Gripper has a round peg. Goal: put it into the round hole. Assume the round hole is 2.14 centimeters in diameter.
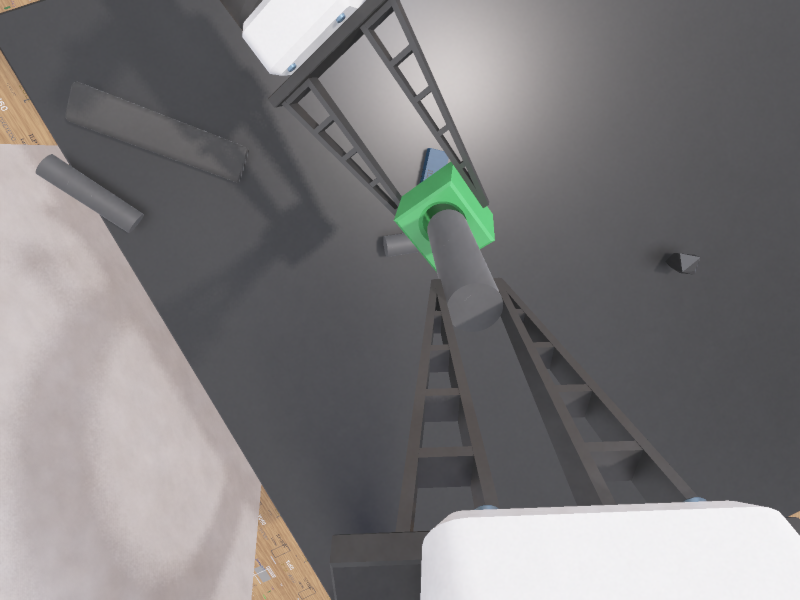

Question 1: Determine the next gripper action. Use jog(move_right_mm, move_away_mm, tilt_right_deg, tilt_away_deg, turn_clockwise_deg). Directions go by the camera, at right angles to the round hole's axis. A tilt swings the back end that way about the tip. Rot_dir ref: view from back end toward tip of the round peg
jog(-2.9, 0.2, -10, 5, 0)

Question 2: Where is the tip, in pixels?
[447, 229]

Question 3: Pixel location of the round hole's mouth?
[442, 224]

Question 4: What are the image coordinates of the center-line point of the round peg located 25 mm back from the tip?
[454, 248]

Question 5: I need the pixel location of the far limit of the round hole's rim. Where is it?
[440, 242]

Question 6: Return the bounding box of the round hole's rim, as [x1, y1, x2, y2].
[422, 204, 462, 242]

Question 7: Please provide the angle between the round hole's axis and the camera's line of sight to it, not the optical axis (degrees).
25

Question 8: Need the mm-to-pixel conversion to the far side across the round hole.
1.8
